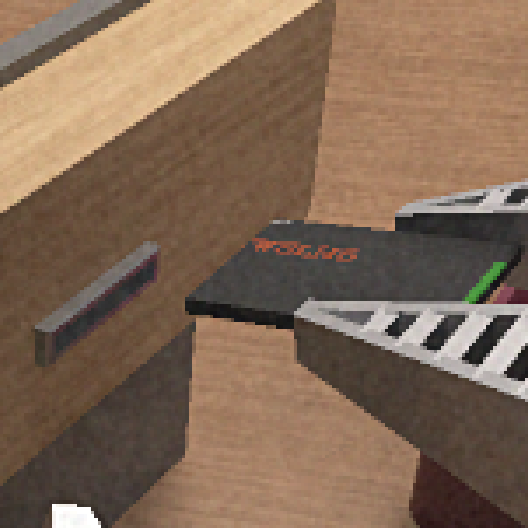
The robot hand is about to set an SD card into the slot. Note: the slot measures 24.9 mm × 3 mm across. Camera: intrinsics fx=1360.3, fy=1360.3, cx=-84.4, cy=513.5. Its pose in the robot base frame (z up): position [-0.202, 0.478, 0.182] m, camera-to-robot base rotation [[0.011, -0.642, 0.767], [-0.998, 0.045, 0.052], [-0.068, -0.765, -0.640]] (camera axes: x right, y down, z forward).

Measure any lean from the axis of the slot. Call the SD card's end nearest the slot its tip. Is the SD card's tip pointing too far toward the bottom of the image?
Yes
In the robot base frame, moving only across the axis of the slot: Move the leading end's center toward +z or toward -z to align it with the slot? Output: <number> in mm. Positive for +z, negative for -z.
-10.7
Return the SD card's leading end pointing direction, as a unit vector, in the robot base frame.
[0.60, 0.78, -0.16]
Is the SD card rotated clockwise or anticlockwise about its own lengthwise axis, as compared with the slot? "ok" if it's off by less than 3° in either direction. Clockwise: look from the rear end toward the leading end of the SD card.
ok
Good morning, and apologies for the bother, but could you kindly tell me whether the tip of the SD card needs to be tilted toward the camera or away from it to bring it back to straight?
Toward
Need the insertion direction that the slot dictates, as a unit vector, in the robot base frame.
[0.63, 0.78, 0.00]
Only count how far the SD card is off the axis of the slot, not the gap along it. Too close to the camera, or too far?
Too close.
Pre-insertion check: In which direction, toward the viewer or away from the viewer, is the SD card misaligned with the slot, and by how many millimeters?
Toward the viewer, 4.1 mm
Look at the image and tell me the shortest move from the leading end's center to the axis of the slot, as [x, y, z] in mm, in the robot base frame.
[-1.9, 1.5, -10.7]
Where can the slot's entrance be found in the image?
[106, 305]
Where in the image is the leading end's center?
[231, 263]
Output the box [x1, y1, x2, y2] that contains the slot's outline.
[54, 258, 155, 355]
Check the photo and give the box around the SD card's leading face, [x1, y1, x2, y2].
[183, 218, 275, 313]
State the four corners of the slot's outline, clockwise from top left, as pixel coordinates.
[54, 337], [155, 258], [154, 276], [54, 355]
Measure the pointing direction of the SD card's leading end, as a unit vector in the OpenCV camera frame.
[-0.76, -0.23, 0.61]
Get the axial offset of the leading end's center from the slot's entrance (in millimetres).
17.2
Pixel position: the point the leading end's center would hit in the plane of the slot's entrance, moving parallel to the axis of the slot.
[118, 229]
